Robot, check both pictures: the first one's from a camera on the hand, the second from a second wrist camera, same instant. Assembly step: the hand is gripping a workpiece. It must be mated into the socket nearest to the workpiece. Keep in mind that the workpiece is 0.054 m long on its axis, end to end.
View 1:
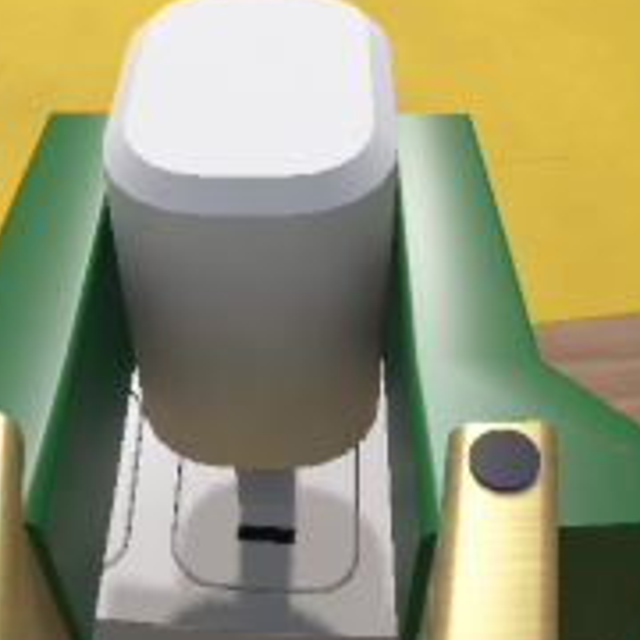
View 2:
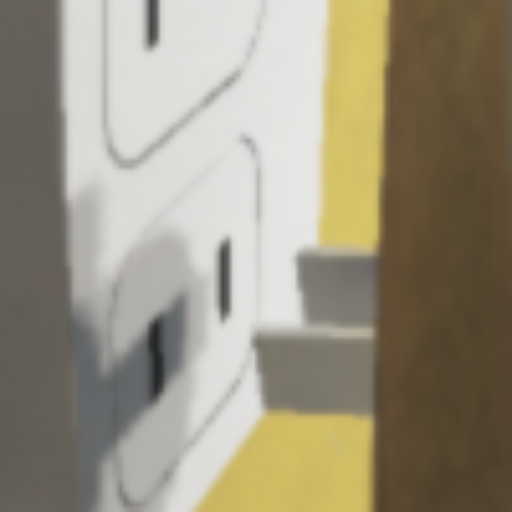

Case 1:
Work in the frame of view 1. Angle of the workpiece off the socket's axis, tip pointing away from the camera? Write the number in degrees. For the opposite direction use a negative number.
-7
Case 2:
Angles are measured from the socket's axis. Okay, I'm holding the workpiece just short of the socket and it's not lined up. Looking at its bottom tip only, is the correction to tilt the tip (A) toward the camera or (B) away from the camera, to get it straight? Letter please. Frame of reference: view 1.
B
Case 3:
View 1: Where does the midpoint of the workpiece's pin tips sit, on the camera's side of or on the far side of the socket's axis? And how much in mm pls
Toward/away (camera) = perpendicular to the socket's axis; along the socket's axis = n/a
0.6 mm to the far side
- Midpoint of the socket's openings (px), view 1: [268, 487]
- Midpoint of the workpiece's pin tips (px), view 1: [268, 456]
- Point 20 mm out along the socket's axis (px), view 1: [283, 405]
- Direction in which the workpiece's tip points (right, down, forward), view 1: [0.01, 0.80, 0.60]
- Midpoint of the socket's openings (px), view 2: [191, 318]
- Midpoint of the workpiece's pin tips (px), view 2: [279, 325]
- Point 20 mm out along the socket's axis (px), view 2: [446, 370]
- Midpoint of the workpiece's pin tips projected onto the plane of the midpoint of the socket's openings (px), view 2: [194, 308]
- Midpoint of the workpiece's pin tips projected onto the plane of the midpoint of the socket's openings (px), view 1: [264, 482]
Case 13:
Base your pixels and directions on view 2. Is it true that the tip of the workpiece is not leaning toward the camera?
No
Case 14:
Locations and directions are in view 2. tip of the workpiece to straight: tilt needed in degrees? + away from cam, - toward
+3°
